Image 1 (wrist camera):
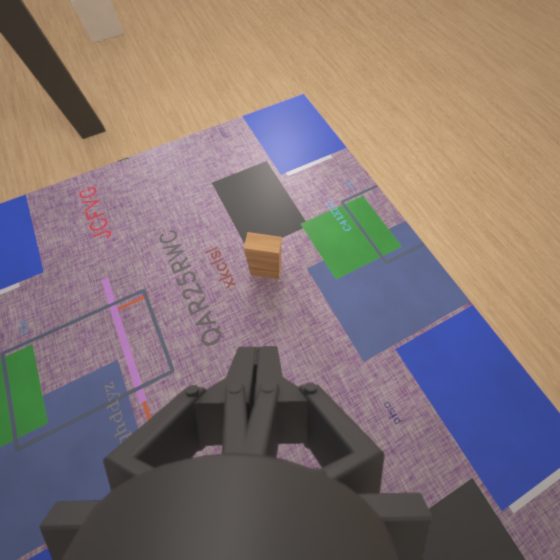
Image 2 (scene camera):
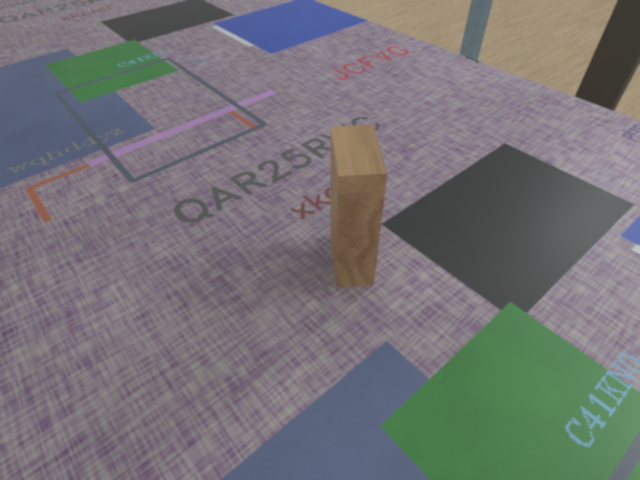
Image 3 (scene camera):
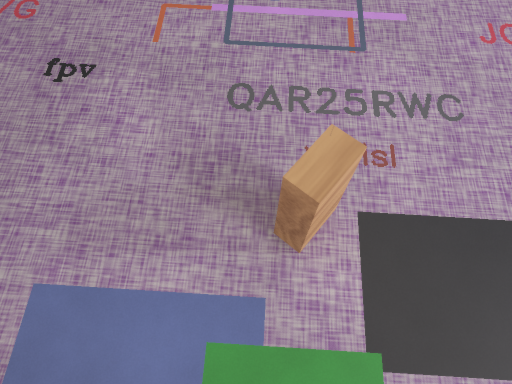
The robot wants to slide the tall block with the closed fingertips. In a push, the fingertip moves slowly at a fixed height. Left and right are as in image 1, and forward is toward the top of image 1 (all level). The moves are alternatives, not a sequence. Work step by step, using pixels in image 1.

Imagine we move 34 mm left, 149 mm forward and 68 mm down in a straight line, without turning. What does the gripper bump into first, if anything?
Path of the gripper's tip: (258, 363) to (229, 197)
Height above the table: 153 mm to 85 mm
Nothing is in the way.
Answer: Nothing

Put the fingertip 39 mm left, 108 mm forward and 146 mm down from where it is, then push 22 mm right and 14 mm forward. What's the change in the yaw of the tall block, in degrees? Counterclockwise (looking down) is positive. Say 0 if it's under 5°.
Center of mass: (264, 257)
Path: (234, 274) to (254, 263)
Looking along the push, its line passes 11 mm left of the center of mass.
Pushing on the left turns it clockwise.
Answer: -18
